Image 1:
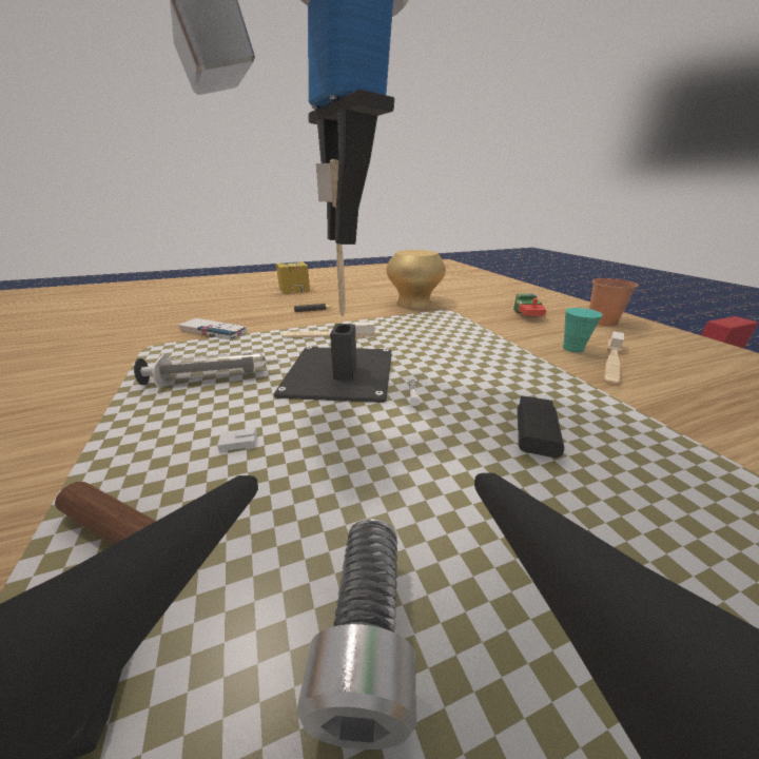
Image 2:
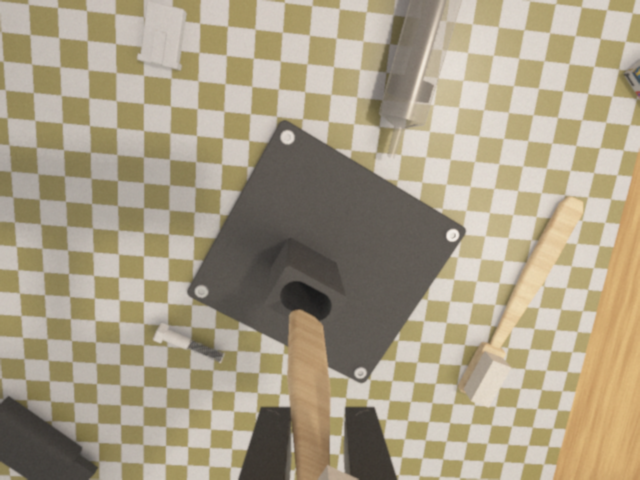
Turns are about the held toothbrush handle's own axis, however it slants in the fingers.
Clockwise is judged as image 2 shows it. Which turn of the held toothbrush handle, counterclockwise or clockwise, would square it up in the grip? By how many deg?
counterclockwise, 30°

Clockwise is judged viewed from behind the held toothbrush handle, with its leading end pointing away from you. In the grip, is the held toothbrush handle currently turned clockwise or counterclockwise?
clockwise

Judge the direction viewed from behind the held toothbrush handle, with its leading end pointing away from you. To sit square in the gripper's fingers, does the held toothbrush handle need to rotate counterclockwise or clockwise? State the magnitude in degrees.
counterclockwise, 30°
